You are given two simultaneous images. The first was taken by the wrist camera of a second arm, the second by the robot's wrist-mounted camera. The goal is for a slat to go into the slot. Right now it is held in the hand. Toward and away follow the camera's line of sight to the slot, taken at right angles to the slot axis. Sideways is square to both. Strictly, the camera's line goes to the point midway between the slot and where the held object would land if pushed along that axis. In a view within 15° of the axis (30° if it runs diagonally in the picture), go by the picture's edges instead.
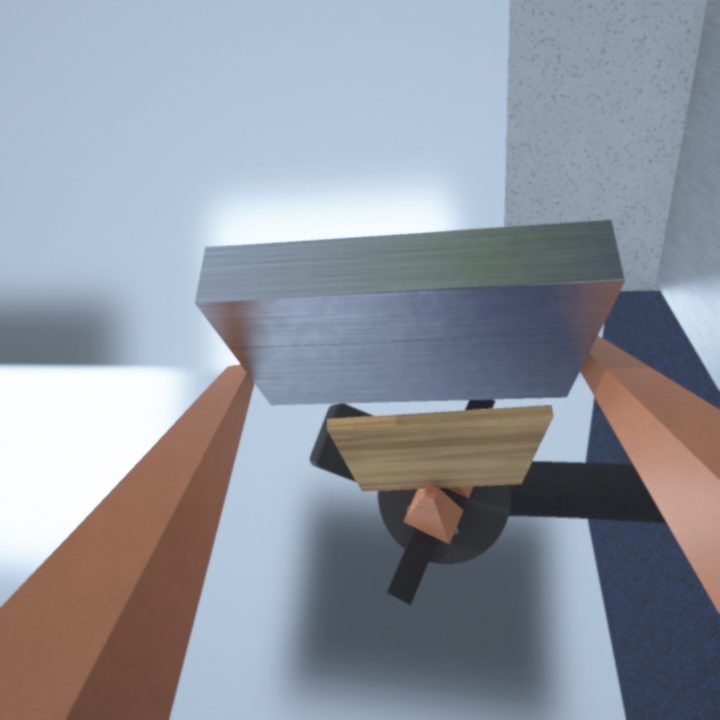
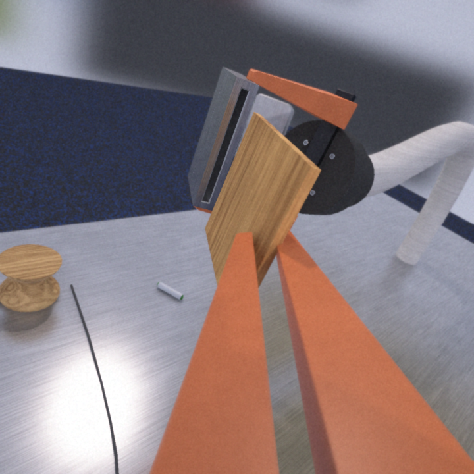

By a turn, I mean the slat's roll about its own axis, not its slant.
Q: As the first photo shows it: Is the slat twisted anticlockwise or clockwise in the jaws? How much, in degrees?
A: anticlockwise, 28°

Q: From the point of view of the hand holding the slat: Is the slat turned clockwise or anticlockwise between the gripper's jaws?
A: clockwise

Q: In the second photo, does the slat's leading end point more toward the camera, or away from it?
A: away

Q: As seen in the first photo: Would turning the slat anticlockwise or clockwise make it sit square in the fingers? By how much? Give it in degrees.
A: clockwise, 28°

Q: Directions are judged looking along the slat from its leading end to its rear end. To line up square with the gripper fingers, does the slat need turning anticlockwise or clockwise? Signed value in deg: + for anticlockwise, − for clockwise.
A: -28
